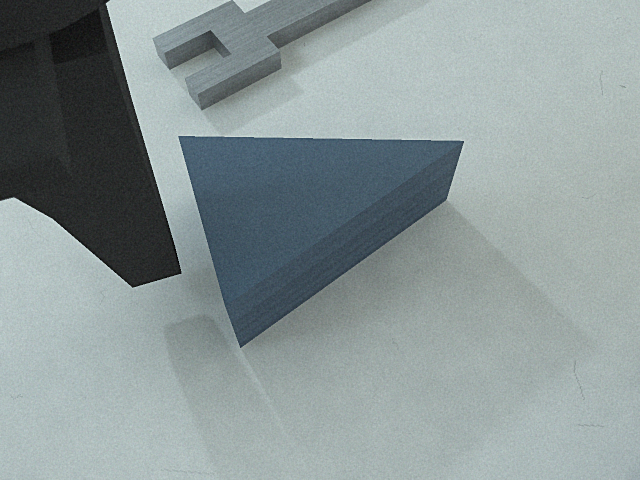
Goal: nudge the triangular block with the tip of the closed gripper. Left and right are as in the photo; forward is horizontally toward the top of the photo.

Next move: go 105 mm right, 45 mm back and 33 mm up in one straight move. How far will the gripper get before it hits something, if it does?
About 13 mm
